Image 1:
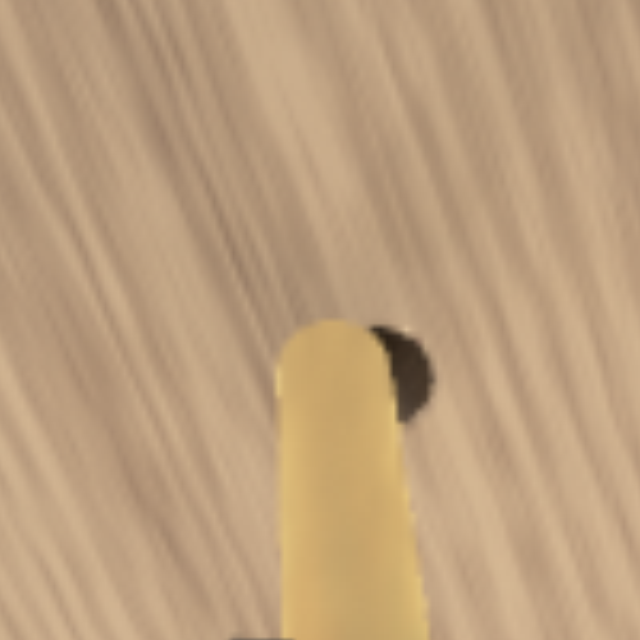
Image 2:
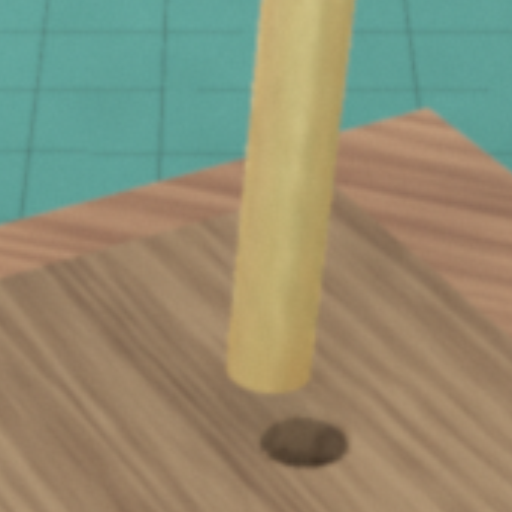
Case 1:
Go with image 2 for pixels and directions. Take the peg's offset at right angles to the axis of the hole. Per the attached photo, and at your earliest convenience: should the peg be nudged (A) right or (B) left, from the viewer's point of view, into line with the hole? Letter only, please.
A
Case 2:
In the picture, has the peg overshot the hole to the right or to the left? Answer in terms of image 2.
It has overshot to the left.
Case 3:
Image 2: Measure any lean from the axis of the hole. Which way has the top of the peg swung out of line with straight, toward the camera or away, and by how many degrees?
Away from the camera, 3.3°
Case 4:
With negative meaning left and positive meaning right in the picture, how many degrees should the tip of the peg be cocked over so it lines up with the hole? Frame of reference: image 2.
3.3°
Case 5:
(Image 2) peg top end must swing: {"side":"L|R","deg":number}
{"side":"L","deg":3.3}
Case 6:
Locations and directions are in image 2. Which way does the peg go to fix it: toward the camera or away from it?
Toward the camera, 3.3 mm.
